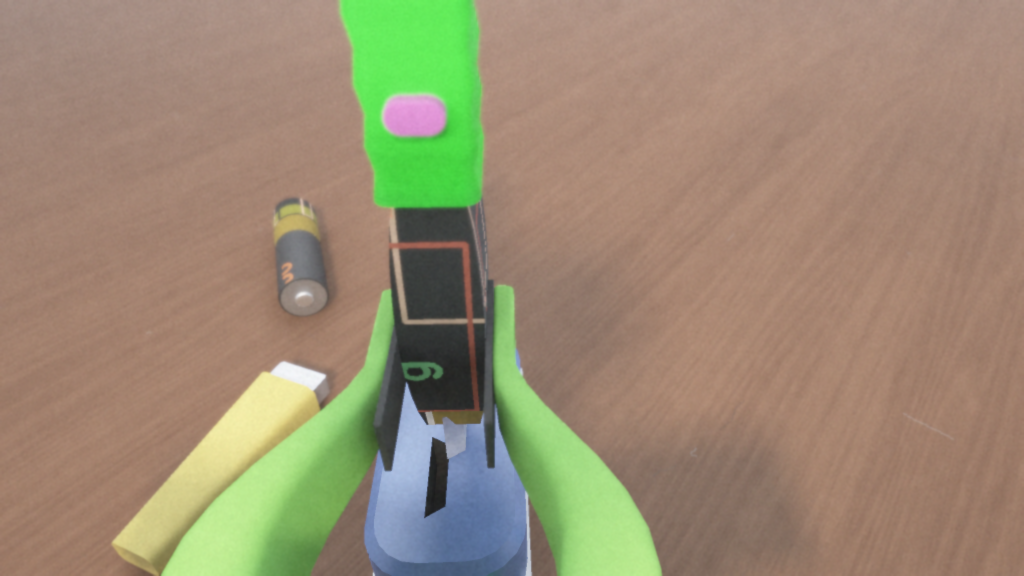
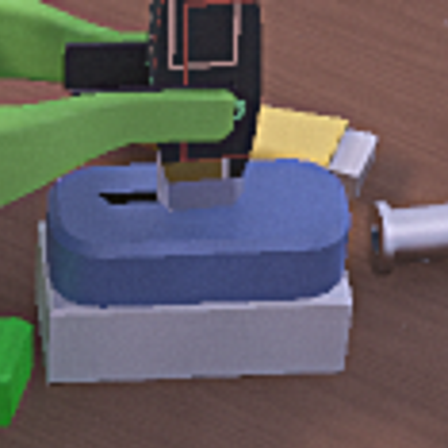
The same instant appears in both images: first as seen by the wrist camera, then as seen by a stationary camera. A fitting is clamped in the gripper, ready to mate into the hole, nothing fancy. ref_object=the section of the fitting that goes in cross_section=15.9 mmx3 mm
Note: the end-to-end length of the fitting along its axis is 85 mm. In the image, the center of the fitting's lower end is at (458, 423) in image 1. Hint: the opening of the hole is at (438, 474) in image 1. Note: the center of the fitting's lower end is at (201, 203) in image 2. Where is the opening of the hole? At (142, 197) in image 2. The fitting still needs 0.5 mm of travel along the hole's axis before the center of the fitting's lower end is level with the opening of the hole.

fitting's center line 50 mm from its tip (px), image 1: (434, 186)
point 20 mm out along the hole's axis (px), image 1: (424, 393)
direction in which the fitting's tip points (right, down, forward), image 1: [0.01, 0.76, 0.65]
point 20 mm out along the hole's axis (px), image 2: (148, 105)
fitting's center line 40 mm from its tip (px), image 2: (206, 16)
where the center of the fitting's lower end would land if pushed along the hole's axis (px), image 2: (200, 205)
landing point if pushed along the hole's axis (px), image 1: (459, 425)
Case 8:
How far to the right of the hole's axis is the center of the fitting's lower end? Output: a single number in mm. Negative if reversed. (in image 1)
+5
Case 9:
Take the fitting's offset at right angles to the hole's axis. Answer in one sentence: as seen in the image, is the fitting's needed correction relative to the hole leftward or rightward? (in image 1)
Its needed correction is leftward.
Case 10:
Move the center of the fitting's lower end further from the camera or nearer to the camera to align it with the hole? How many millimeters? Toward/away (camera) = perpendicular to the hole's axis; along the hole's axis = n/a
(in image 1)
nearer, 10 mm
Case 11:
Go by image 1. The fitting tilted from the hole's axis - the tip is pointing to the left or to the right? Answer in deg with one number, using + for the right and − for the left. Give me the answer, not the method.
-1
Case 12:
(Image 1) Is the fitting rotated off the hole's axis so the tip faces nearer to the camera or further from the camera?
further
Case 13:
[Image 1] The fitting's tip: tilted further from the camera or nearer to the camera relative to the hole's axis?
further
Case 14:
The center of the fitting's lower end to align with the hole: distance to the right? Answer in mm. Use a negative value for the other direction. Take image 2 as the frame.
-11
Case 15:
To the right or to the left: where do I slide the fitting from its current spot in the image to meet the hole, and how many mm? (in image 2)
To the left, 11 mm
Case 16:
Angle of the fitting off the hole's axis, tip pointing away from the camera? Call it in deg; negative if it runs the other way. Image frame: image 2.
+2
